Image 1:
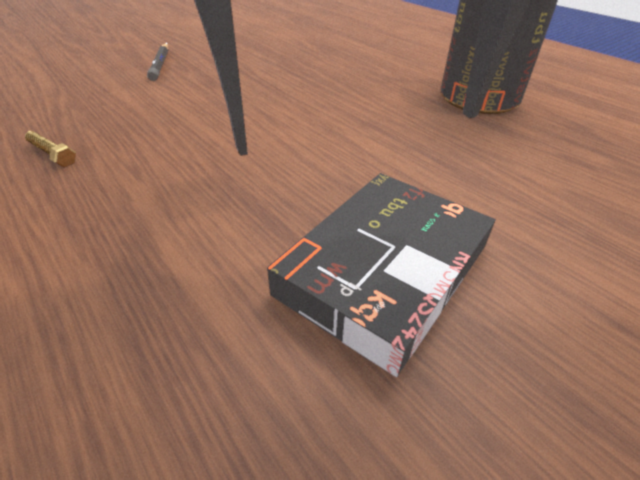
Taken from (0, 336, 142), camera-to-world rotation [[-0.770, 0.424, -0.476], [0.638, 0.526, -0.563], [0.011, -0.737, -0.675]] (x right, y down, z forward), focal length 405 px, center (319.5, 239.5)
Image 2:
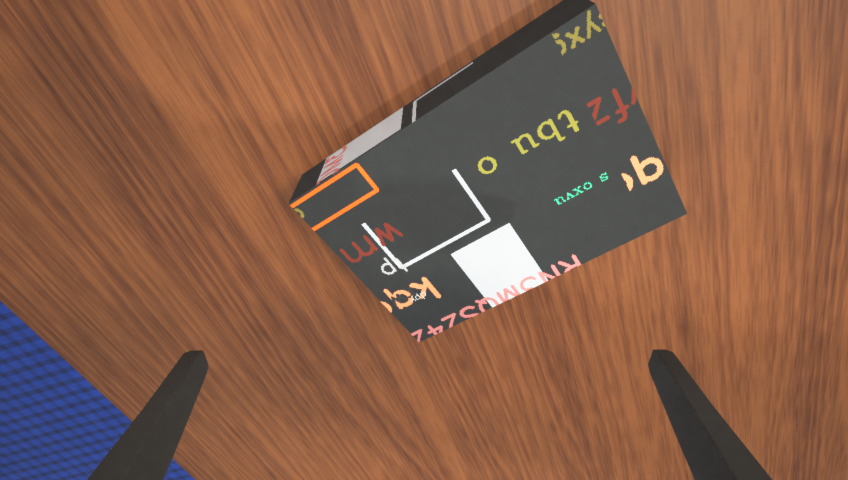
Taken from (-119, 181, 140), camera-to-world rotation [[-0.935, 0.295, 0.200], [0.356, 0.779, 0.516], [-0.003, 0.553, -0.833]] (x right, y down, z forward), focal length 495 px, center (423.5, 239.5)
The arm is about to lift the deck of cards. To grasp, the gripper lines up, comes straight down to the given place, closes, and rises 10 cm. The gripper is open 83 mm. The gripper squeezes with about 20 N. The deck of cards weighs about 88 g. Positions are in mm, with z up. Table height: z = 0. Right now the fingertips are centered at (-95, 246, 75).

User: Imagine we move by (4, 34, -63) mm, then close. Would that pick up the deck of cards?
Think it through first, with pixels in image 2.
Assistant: Open fingertips: (327, 284) and (579, 283)
Their height above the table: 12 mm
Way in: clear.
The fingers overlap it by 7 mm from their tips.
They meet a corner or a slope.
That's too steep for friction to hold.
Answer: No.
